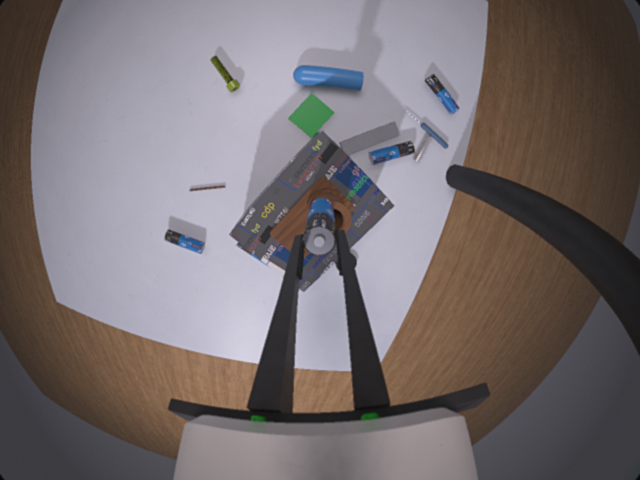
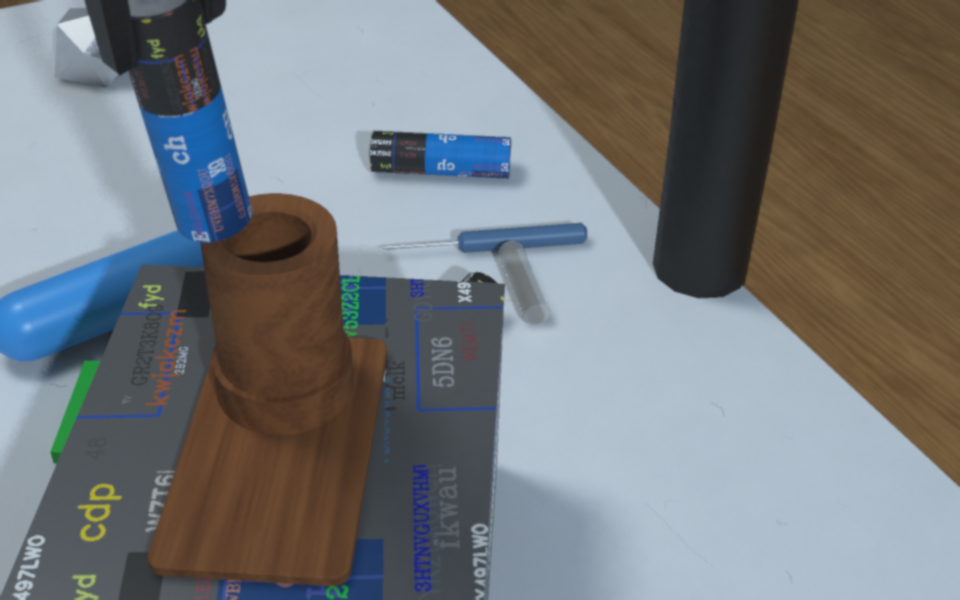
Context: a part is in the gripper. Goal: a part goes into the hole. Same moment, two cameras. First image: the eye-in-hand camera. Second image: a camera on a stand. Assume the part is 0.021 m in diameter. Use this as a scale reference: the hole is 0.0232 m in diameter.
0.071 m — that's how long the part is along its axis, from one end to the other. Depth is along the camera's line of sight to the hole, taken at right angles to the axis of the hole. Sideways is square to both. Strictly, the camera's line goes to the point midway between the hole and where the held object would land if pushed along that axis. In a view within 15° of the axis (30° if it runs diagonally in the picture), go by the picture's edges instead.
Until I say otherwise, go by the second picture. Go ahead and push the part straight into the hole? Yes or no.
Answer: No. Swing the part's rear end 5.6 deg right and 4.2 deg away from the camera, pivoting on its tip. Move the part 14.1 mm right and 6.0 mm towards the camera. Then push it straight in.
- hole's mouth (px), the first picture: (331, 220)
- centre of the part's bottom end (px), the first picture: (321, 209)
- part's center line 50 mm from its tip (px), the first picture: (320, 229)
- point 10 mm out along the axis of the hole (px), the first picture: (333, 224)
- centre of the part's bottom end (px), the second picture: (214, 217)
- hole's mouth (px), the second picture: (268, 232)
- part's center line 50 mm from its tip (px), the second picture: (171, 65)
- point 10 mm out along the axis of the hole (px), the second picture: (265, 202)
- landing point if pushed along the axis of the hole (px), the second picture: (215, 225)
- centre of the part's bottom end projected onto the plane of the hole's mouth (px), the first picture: (321, 208)
